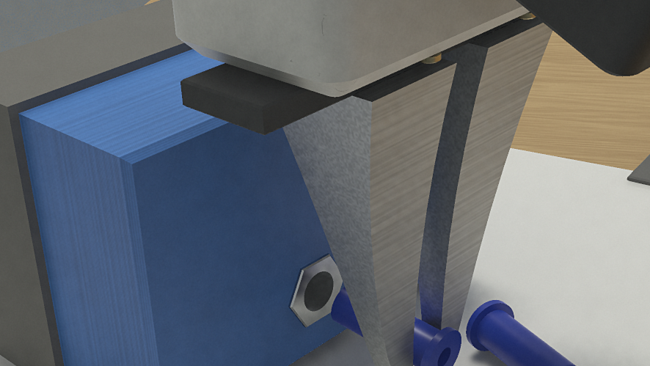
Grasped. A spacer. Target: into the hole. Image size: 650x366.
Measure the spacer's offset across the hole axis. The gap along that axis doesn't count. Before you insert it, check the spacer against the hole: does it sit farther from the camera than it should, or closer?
Farther

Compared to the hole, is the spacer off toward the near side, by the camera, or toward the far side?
Toward the far side, 0.9 mm.

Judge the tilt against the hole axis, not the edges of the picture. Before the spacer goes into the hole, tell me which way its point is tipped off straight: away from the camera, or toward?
Toward

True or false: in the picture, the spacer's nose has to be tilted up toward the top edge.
False

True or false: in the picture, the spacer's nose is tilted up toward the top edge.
True

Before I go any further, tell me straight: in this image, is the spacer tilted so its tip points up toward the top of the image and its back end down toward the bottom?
Yes
